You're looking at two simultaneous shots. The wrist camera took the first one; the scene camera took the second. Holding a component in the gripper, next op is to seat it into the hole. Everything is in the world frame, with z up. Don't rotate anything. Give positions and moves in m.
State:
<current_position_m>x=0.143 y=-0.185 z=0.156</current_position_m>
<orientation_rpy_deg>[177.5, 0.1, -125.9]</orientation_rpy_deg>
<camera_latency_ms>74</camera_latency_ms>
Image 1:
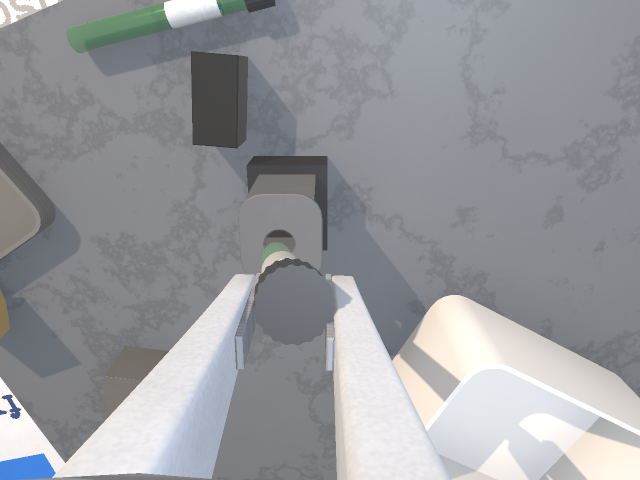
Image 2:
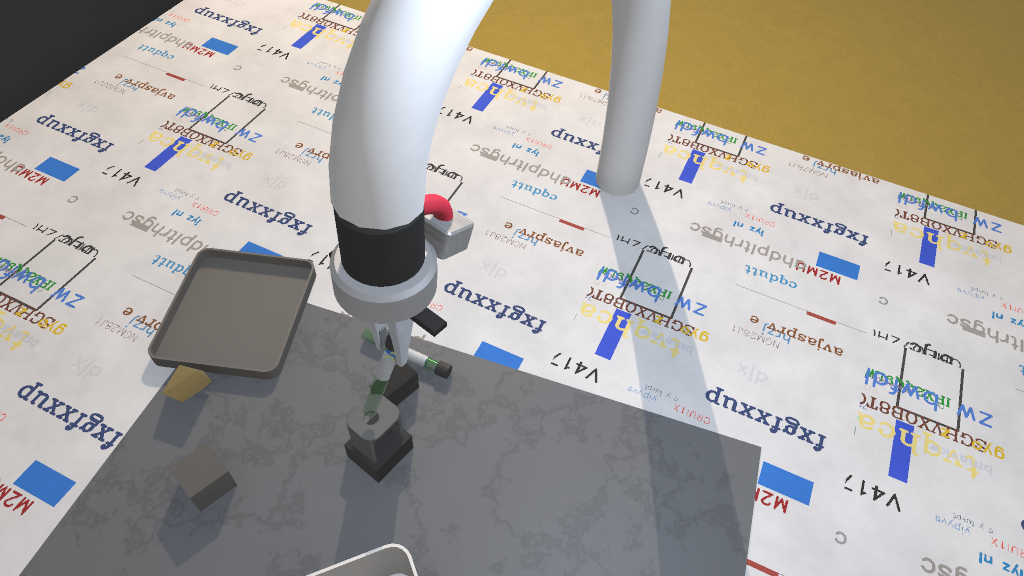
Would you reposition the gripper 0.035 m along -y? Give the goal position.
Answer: x=0.143 y=-0.220 z=0.156
